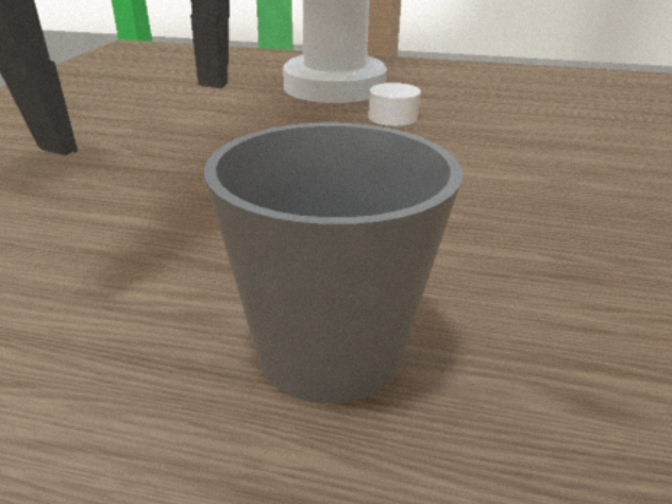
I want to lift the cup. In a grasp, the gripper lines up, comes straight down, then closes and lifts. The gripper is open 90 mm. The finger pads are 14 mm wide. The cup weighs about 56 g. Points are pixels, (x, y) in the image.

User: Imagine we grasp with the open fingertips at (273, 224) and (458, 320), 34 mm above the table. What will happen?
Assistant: It's held firmly, and lifts cleanly.
